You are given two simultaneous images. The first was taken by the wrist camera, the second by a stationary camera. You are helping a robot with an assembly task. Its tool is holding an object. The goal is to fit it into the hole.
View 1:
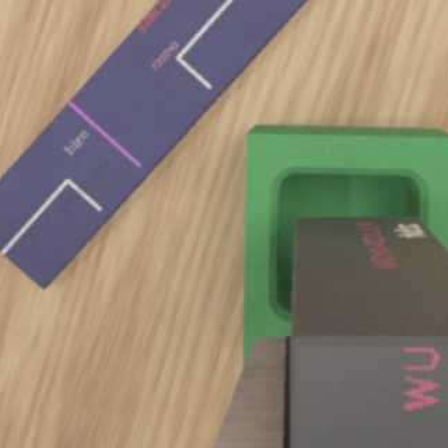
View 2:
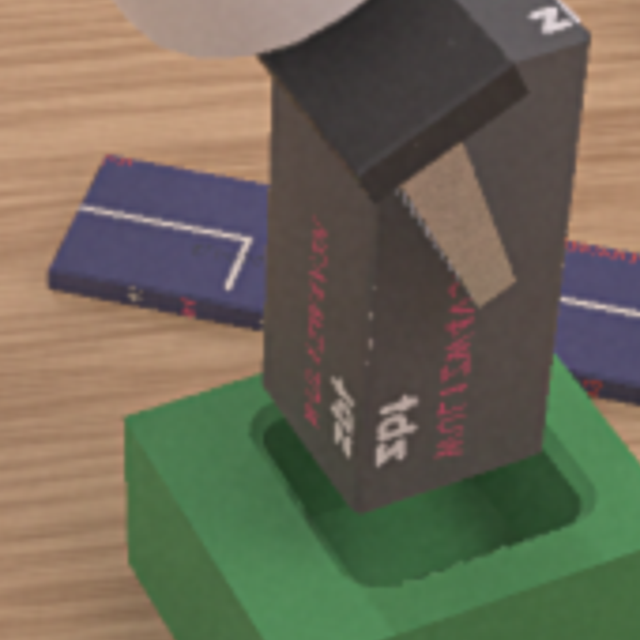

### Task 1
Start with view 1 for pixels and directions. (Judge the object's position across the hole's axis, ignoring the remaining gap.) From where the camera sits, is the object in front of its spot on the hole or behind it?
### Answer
behind

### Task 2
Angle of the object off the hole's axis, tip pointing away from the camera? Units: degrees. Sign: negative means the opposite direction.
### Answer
1

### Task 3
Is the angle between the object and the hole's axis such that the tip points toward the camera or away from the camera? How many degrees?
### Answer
1° away

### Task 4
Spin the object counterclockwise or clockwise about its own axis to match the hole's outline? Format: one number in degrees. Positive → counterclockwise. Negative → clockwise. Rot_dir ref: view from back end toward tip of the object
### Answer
-1

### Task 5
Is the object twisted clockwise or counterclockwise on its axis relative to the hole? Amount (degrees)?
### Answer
1° counterclockwise
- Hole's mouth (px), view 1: (348, 246)
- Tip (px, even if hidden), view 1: (357, 278)
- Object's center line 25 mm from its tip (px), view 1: (369, 318)
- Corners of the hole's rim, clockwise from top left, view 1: (278, 173), (422, 177), (417, 318), (275, 315)
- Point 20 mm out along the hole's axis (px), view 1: (355, 271)
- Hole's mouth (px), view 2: (421, 462)
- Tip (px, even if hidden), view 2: (400, 419)
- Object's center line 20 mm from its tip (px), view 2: (408, 309)
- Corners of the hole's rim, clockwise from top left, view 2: (251, 418), (473, 346), (595, 506), (364, 586)
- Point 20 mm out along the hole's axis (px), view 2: (427, 356)
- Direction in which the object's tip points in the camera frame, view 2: [0.00, 0.72, 0.69]
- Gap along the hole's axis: 11.3 mm
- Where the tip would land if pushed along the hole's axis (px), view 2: (397, 477)
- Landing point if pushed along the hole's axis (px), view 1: (353, 264)

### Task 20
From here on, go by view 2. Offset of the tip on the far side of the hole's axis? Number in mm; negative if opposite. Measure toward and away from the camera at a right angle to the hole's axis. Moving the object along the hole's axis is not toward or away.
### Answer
-3.3

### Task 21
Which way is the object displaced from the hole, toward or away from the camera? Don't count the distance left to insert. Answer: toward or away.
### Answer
toward
